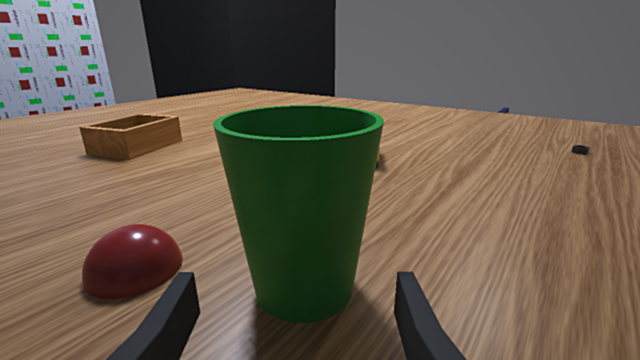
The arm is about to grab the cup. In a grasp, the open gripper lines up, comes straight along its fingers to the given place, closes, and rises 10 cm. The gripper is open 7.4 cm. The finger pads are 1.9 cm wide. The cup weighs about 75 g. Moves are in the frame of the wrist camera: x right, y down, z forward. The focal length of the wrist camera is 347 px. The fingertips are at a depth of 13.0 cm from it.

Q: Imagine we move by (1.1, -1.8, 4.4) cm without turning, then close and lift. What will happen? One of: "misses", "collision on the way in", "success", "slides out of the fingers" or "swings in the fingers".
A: collision on the way in
